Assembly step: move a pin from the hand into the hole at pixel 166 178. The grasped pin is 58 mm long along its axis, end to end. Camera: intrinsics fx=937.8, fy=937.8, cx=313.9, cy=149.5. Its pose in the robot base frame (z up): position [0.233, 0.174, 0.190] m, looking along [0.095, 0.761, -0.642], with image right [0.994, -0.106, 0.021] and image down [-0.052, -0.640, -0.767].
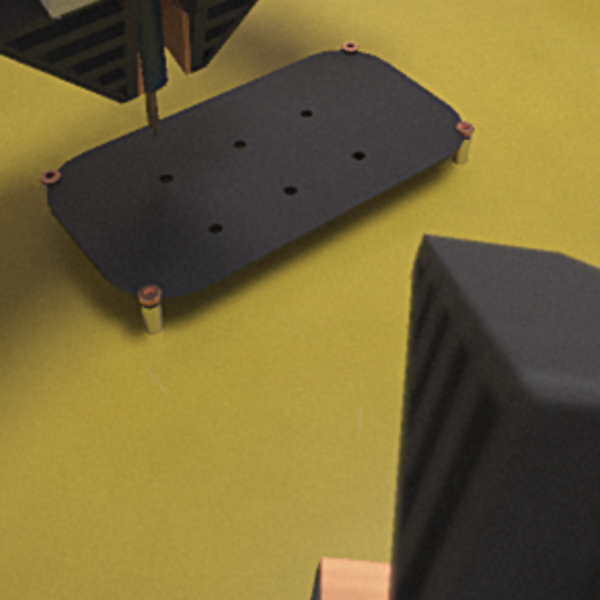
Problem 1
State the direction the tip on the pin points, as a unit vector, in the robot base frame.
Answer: [0.00, -0.04, -1.00]
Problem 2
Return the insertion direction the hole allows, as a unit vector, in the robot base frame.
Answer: [0.00, 0.00, -1.00]
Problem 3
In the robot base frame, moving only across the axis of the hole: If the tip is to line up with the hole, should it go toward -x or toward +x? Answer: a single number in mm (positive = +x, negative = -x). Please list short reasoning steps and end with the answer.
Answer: Move to the right ≈ 1.9 mm, along [1.00, 0.09, 0.00]
Move away from the viewer ≈ -9.0 mm, along [-0.09, 1.00, 0.00]
x: 1.9 × 1.0 + -9.0 × -0.09 = 2.7 mm
Answer: 2.7
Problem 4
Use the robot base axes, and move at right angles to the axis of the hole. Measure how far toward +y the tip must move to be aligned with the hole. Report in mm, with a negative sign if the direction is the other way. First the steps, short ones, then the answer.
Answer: Move to the right ≈ 1.9 mm, along [1.00, 0.09, 0.00]
Move away from the viewer ≈ -9.0 mm, along [-0.09, 1.00, 0.00]
y: 1.9 × 0.09 + -9.0 × 1.0 = -8.8 mm
Answer: -8.8
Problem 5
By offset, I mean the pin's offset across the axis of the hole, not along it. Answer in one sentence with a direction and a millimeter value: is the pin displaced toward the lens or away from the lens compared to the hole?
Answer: It is displaced 9.0 mm away from the lens.
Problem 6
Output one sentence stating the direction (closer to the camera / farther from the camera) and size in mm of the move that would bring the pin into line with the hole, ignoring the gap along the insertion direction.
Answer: Move it 9.0 mm closer to the camera.
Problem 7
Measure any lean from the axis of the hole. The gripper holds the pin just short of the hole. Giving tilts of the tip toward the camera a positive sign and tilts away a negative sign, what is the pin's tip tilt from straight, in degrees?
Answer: +2°
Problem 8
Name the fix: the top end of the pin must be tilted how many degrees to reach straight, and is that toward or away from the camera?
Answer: 2 degrees toward the camera
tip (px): (154, 135)
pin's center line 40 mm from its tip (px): (141, 12)
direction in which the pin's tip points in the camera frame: [-0.02, 0.79, 0.61]
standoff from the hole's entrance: 8.6 mm
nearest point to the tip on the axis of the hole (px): (163, 154)
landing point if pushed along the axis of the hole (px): (157, 158)
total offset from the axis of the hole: 9.2 mm
